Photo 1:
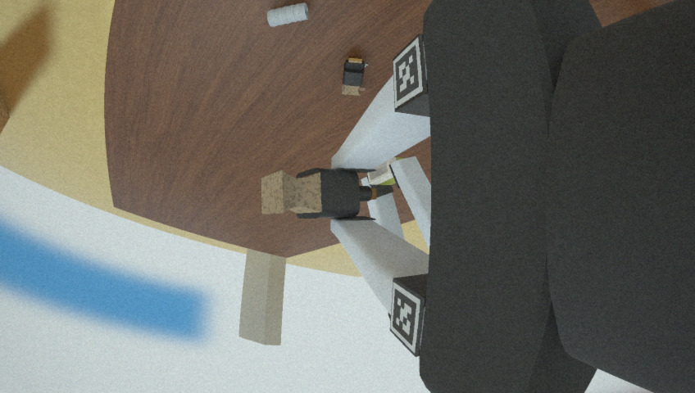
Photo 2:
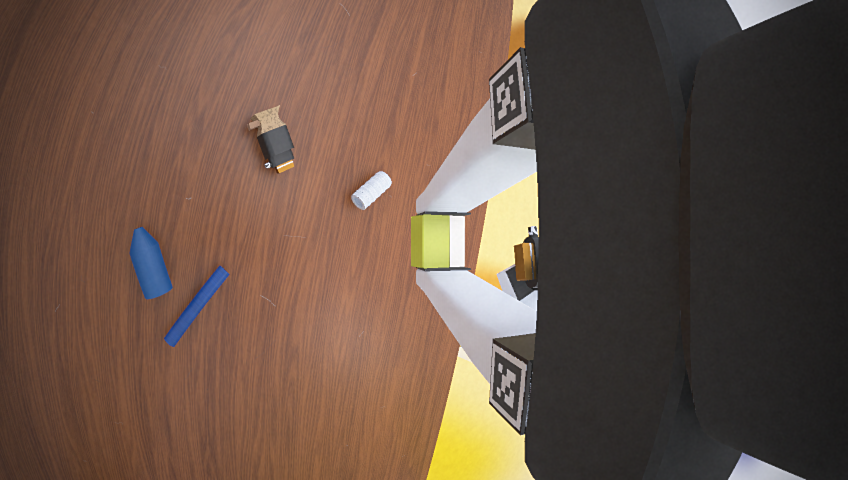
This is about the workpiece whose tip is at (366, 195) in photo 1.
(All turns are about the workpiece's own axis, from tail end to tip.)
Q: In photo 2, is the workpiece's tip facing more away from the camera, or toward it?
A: Toward

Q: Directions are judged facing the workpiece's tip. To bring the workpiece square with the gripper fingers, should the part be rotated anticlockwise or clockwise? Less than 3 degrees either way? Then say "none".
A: Anticlockwise
